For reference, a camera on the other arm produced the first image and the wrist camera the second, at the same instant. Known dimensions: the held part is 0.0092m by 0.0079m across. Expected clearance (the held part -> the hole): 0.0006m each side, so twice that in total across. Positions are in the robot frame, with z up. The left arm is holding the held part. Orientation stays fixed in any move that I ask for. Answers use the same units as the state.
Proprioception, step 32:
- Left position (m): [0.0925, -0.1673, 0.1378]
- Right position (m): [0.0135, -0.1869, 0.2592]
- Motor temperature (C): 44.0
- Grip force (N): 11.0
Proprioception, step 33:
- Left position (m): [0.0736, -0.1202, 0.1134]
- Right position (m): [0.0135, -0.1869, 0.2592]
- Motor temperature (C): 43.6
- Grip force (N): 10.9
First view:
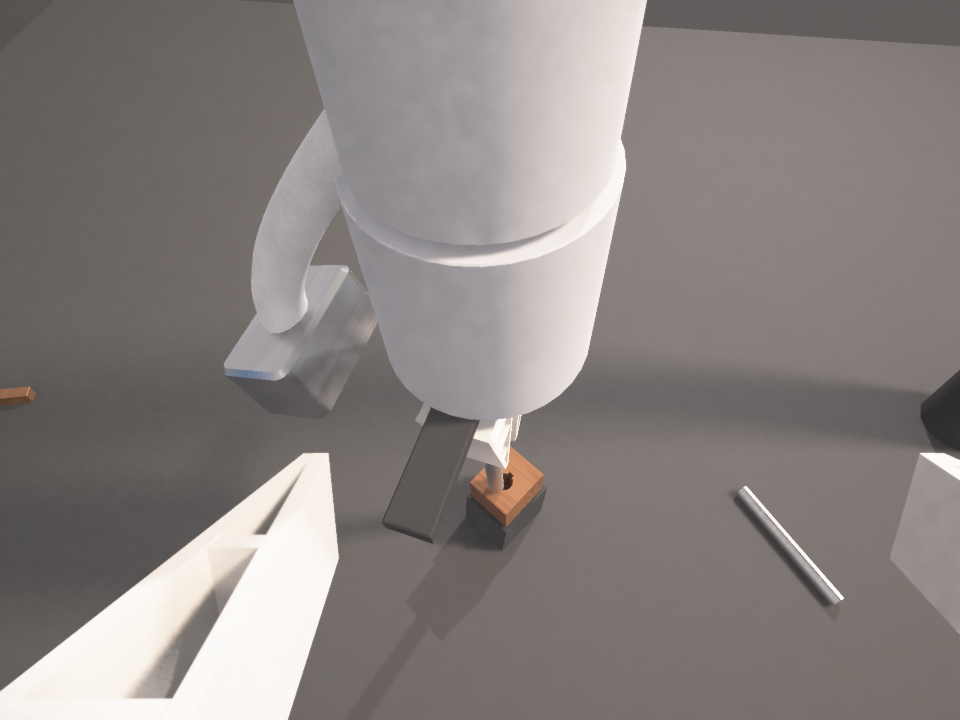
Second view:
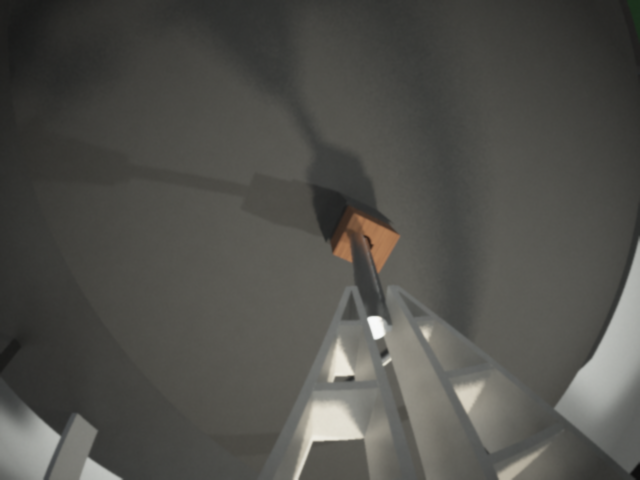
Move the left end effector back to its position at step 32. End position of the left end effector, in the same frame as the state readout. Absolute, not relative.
[0.0925, -0.1673, 0.1378]
